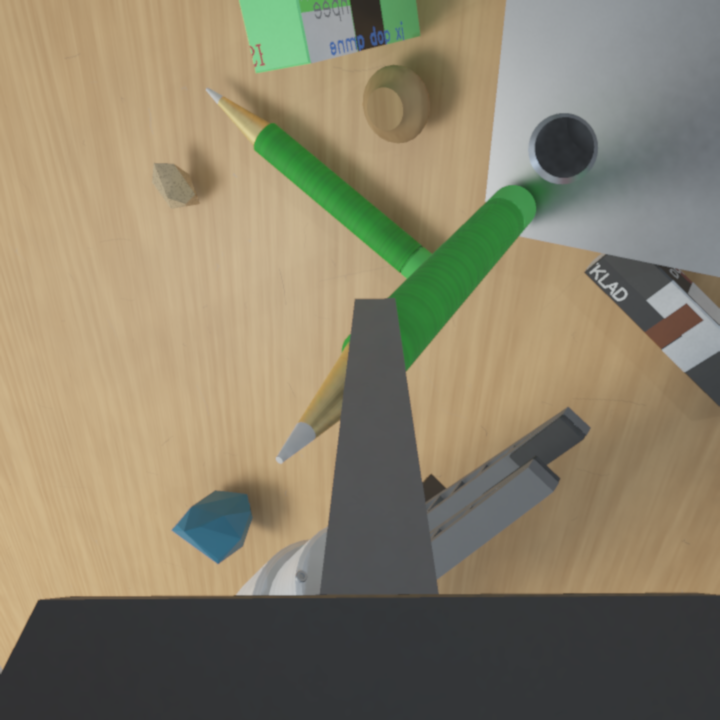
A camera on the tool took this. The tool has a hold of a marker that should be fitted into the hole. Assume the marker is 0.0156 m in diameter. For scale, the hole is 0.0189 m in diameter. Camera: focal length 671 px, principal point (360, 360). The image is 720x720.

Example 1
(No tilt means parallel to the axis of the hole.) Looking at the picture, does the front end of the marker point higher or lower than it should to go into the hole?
higher
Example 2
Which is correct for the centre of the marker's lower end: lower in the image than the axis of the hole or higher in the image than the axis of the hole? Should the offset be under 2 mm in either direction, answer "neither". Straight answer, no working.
lower
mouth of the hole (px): (562, 149)
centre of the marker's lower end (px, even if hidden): (514, 206)
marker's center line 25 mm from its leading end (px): (488, 234)
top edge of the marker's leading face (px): (516, 187)
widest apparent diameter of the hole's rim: 62 px
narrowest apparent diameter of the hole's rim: 59 px
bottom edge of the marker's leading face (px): (511, 225)
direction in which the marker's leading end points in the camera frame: [0.48, -0.51, 0.71]
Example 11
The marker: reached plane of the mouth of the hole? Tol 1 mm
yes
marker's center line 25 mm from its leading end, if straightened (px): (486, 230)
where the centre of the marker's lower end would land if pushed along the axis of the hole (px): (514, 206)
